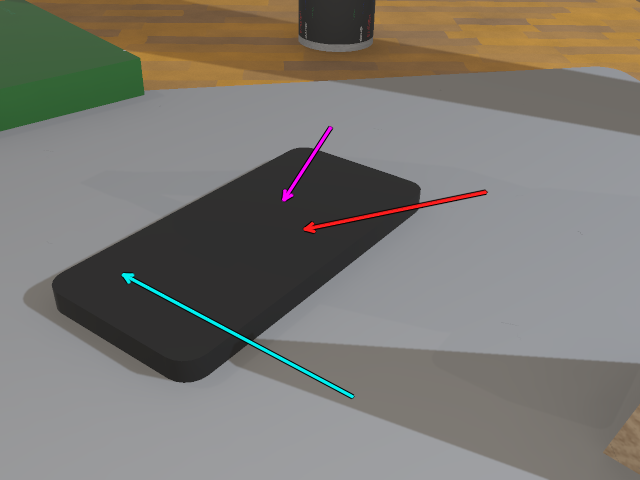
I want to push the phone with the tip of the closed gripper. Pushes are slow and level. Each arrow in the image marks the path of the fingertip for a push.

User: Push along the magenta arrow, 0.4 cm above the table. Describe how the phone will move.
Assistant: It slides along with almost no turn.
